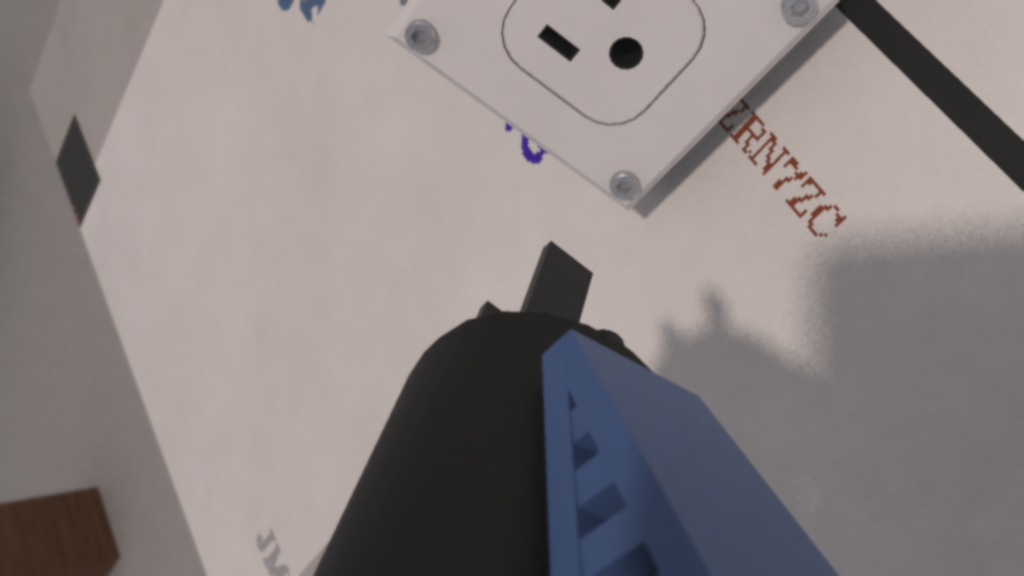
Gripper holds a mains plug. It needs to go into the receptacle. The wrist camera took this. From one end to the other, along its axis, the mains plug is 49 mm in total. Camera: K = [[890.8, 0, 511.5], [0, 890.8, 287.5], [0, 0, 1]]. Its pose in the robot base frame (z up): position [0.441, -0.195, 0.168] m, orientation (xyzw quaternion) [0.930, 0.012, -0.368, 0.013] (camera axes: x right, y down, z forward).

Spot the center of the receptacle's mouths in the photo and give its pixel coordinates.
[601, 34]
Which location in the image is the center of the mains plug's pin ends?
[568, 313]
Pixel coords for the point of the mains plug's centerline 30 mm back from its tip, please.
[509, 512]
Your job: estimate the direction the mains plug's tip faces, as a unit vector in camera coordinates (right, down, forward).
[0.24, -0.60, 0.76]
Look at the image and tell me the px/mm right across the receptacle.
5.4
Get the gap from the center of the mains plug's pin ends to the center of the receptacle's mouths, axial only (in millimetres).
76 mm
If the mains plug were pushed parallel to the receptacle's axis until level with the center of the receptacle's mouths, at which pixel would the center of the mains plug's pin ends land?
[606, 62]
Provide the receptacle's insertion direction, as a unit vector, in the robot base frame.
[-0.45, 0.57, -0.68]
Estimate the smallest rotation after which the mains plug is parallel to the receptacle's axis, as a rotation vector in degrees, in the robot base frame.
[1, 4, 3]
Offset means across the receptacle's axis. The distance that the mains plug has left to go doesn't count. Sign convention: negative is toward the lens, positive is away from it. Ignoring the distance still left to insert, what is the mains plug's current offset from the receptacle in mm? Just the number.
5
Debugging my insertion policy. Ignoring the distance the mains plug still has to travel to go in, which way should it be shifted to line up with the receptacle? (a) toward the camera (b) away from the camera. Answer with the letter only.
a
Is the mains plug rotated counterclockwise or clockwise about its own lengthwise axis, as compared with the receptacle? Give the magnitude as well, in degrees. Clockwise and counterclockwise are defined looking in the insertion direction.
Clockwise, 1 deg
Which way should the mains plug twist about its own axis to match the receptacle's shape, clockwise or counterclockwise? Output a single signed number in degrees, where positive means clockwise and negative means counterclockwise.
-1
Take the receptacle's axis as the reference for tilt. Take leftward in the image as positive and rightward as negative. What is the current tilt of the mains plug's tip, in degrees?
-5°
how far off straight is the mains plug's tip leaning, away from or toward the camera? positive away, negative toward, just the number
-2°
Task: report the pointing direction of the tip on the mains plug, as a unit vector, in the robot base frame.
[-0.37, 0.58, -0.73]
